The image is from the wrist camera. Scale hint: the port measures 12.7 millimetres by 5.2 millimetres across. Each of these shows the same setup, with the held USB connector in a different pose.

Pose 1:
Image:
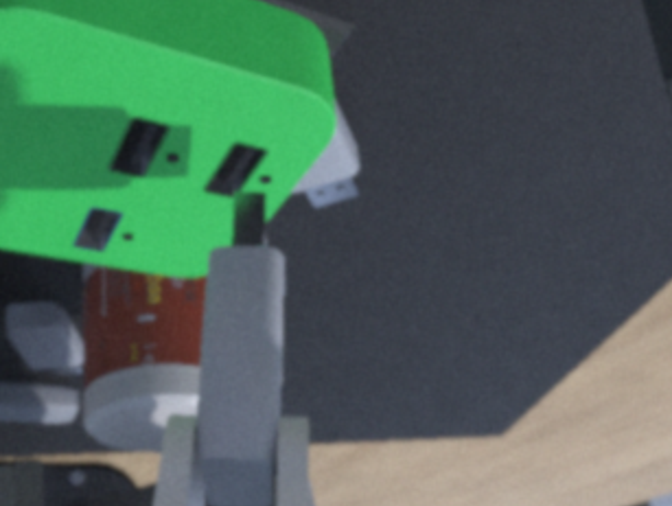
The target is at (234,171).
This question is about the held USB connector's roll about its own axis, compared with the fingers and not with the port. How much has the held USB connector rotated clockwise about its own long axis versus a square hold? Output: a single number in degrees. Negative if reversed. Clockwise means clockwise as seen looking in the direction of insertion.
0
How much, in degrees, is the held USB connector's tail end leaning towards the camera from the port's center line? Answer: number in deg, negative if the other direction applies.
+8
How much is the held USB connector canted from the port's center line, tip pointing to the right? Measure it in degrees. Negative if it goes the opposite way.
+6
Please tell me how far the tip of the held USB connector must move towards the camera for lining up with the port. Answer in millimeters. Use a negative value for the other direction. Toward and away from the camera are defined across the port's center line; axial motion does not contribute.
-6
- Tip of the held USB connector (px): (251,219)
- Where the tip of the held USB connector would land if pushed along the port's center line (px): (245,147)
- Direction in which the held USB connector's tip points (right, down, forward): [0.02, -0.90, 0.44]
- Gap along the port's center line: 13 mm

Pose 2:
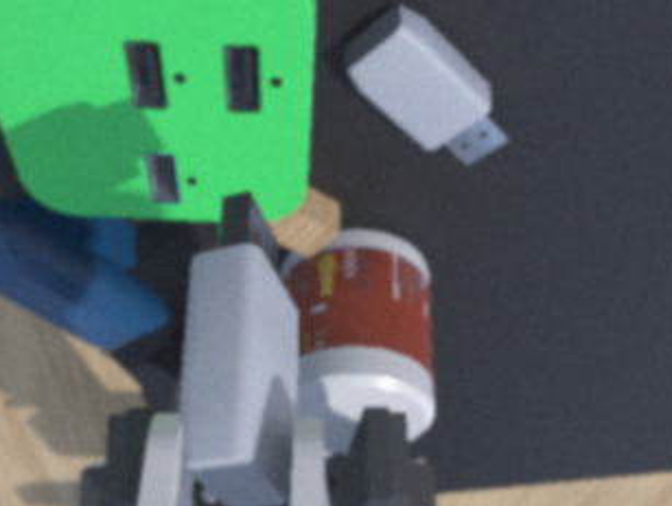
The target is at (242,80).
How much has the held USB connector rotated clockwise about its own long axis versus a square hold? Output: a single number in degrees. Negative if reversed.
-20
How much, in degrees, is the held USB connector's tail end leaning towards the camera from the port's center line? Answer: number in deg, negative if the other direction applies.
0
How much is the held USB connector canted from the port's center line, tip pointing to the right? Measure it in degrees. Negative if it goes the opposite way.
-1
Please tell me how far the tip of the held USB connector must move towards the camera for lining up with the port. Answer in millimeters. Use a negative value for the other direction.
-1
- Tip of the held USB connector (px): (251,219)
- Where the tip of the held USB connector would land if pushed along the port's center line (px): (261,76)
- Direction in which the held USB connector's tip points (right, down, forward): [0.02, -0.90, 0.44]
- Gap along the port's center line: 30 mm

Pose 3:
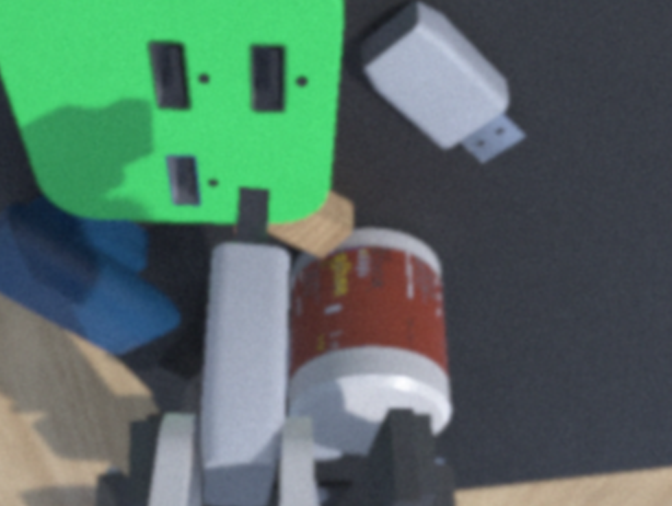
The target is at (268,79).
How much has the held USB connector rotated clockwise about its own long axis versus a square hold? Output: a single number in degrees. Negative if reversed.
+5
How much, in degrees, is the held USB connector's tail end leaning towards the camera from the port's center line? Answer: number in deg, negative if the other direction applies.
-2
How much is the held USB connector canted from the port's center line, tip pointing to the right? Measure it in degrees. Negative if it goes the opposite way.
0
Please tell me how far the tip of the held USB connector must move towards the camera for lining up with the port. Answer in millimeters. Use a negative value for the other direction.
0
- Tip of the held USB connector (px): (251,214)
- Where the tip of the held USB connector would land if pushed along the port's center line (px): (258,76)
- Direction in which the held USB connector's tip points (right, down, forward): [0.02, -0.91, 0.41]
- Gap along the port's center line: 28 mm
